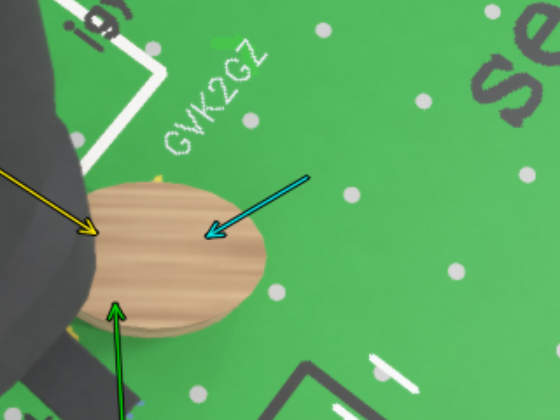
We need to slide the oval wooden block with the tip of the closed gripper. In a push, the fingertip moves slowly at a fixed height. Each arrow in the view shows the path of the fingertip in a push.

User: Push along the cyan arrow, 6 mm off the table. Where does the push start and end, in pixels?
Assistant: From (307, 177) to (208, 236)

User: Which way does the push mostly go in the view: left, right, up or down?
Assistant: left

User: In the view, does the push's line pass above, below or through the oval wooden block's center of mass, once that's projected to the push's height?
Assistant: Through it

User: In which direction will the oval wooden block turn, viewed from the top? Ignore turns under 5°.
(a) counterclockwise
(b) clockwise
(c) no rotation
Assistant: c
